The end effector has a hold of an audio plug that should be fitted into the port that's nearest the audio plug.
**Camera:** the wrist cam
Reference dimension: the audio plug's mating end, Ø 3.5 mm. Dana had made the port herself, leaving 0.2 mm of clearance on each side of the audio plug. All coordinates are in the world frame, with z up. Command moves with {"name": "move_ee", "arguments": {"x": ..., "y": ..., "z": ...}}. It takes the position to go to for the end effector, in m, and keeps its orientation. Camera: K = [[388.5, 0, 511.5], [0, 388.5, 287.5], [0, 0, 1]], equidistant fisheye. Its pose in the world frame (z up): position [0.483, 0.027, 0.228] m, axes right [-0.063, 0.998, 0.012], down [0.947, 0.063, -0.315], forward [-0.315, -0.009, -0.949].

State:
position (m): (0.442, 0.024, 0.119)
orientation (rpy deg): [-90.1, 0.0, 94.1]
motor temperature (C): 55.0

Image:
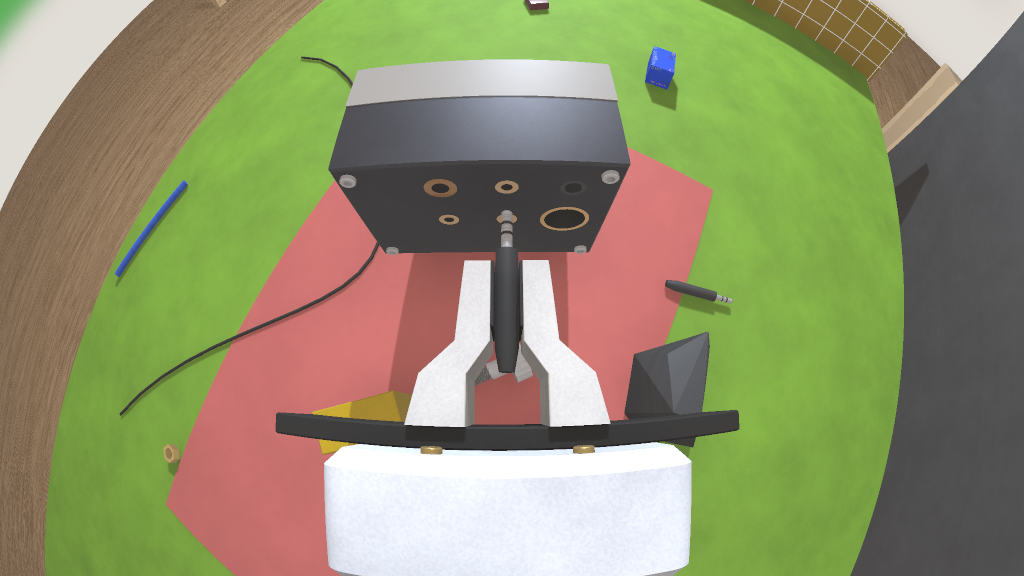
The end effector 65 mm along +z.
{"name": "move_ee", "arguments": {"x": 0.442, "y": 0.024, "z": 0.184}}
